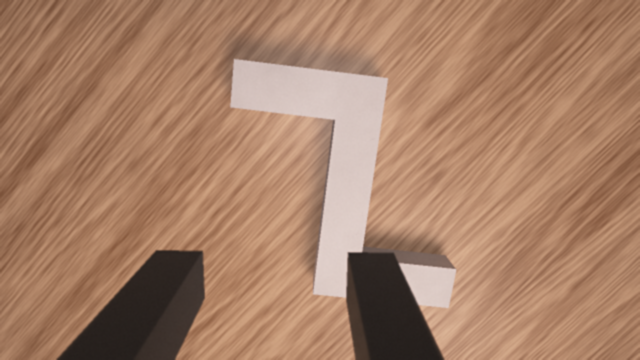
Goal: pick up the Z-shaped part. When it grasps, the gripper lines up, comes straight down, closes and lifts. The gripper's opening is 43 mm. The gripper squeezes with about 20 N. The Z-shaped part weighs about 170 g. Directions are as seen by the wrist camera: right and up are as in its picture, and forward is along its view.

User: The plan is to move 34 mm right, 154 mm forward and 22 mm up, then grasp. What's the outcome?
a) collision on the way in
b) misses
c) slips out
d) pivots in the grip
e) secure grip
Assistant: e

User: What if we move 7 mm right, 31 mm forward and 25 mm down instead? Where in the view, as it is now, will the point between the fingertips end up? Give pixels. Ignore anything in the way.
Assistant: (302, 325)

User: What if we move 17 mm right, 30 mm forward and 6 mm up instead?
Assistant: (329, 240)

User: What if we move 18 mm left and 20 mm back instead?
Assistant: (199, 291)

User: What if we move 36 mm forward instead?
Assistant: (284, 254)

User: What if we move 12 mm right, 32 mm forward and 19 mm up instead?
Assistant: (317, 204)

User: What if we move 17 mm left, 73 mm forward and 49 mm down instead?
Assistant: (253, 347)
